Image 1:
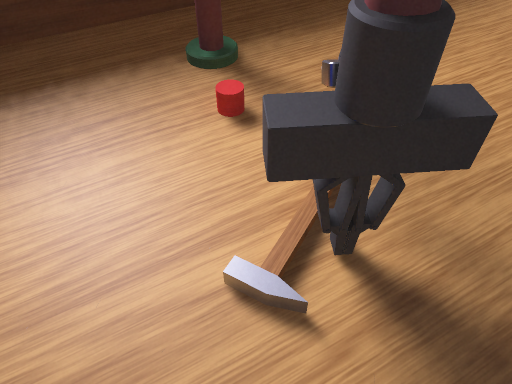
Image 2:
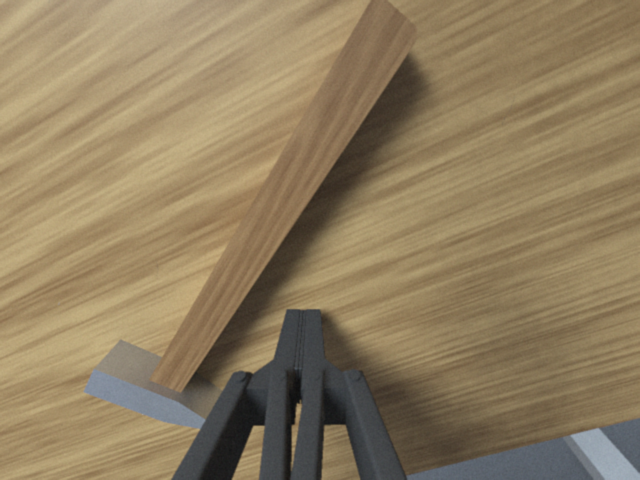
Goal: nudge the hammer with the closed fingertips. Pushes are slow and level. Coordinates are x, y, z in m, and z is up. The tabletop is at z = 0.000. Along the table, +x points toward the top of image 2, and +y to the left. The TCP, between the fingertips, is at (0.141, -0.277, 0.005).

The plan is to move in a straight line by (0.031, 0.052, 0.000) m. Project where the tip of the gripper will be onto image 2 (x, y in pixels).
(197, 275)

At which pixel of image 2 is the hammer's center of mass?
(169, 370)

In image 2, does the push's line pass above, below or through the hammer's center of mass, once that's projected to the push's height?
Above it

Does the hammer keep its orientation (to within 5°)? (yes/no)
no

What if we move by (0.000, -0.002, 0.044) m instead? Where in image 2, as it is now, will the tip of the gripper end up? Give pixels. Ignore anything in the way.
(303, 402)
